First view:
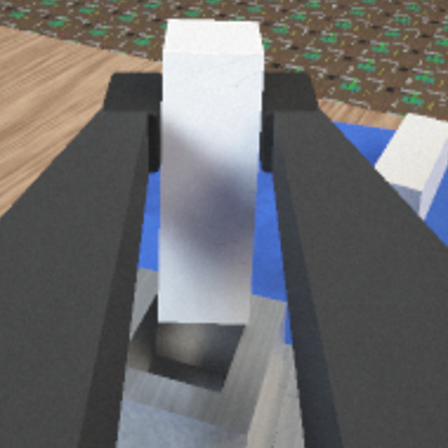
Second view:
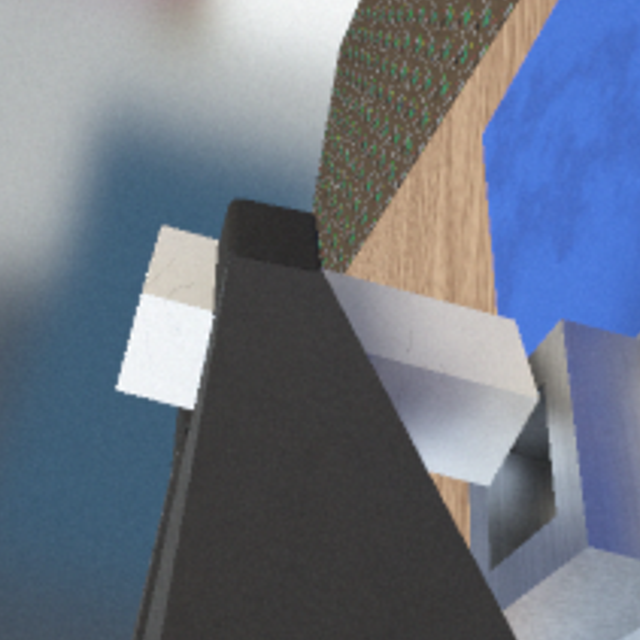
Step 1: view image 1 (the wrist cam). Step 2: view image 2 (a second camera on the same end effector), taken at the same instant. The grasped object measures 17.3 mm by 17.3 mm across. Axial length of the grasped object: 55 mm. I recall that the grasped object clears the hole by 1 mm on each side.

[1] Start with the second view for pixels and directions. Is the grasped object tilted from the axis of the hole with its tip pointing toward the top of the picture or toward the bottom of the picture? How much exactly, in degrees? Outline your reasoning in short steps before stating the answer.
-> Tip at (502, 401)
50 mm back along its center line: (173, 314)
If it were straight, that would be at (172, 315)
The difference has a component of 1.1 px toward the top of the picture
At about 7.02 px/mm, that's 1.1 / 7.02 = 0.2 mm
Its tail end leans asin(0.2 / 50) = 0° that way
Final answer: 0°
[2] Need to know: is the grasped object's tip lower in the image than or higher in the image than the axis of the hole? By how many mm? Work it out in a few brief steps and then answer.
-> Tip at (502, 401), hole at (517, 476)
Gap along the axis ≈ 1.3 mm
Pushed straight in, it lands at (511, 403)
Its miss has a component of 69.2 px toward the top of the picture
Scale that way ≈ 7.17 px/mm
Offset = 69.2 / 7.17 = 9.7 mm
Final answer: Higher, 9.7 mm
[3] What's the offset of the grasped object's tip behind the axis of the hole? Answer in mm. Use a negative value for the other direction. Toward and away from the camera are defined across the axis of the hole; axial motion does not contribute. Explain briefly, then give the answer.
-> The second view: tip at (502, 401), hole at (517, 476)
The first view: tip at (203, 292), hole at (185, 339)
Let g be the gap along the axis, d the offset away from the second view's camera, and s the offset downward in the second view
s ≈ -9.6 mm
In the second view it looks 3.7 mm out along the axis: 0.92 g + 0.4 d + 0.02 s = 3.7
In the first view it looks 3.3 mm across the axis (right is positive): -0.63 d - 0.78 s = 3.3
Solving: g = 1.3 mm, d = 6.6 mm
Final answer: 6.6
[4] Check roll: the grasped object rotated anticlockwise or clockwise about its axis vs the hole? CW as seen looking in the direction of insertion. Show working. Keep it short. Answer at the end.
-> Across its tip, its midline runs from (480, 443) to (527, 357)
Matched to the hole, that would run from (478, 429) to (529, 371)
So it's rolled about 17° anticlockwise
Final answer: Anticlockwise
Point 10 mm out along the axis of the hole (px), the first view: (187, 293)
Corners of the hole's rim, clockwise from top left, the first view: (156, 293), (248, 316), (220, 393), (116, 364)
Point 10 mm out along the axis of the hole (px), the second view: (447, 458)
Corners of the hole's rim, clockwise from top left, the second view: (543, 381), (556, 515), (490, 571), (485, 445)
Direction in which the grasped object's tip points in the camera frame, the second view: [0.96, 0.26, 0.05]
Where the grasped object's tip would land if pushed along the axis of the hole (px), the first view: (203, 297)
